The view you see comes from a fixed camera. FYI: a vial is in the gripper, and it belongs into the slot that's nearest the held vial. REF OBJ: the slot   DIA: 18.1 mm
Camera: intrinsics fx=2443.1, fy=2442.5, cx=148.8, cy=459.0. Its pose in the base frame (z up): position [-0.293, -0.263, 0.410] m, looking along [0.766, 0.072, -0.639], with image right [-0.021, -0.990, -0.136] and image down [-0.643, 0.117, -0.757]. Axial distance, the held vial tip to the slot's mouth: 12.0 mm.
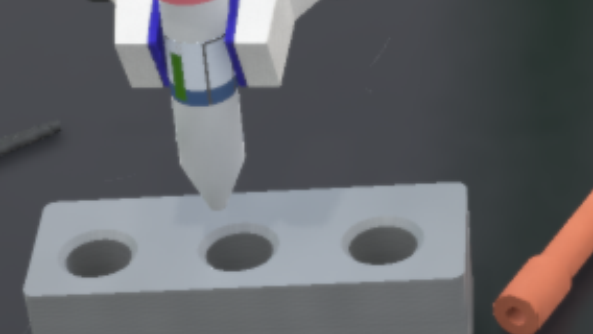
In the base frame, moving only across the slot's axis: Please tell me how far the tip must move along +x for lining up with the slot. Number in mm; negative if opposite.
-2.5
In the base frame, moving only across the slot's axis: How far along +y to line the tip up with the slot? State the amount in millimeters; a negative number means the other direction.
-4.0
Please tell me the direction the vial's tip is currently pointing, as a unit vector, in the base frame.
[0.02, 0.02, -1.00]
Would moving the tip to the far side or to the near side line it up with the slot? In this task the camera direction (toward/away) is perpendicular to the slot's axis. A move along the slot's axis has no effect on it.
near side
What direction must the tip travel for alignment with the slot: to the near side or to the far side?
near side
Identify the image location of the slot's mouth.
(238, 246)
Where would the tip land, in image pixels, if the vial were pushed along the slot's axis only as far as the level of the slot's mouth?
(223, 243)
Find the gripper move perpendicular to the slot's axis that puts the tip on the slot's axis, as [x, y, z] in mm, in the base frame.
[-2.5, -4.0, 0.0]
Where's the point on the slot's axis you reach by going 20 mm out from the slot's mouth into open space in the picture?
(229, 184)
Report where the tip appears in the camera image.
(218, 206)
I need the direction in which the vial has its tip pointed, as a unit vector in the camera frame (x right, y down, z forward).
[0.11, 0.75, 0.66]
